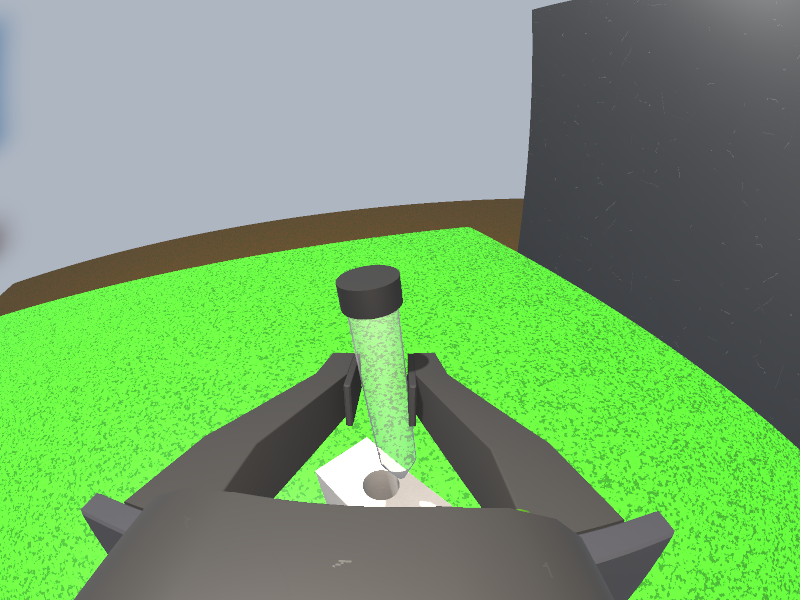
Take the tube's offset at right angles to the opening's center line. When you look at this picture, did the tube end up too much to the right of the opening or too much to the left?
right

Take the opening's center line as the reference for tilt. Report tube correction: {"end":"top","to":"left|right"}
{"end":"top","to":"right"}

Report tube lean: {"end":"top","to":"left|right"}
{"end":"top","to":"left"}

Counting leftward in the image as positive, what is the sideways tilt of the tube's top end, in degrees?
5.8°

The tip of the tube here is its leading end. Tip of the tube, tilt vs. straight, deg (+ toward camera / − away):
2.4°

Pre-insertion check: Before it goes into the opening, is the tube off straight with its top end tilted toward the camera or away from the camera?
Its top end is tilted 2.4° away from the camera.
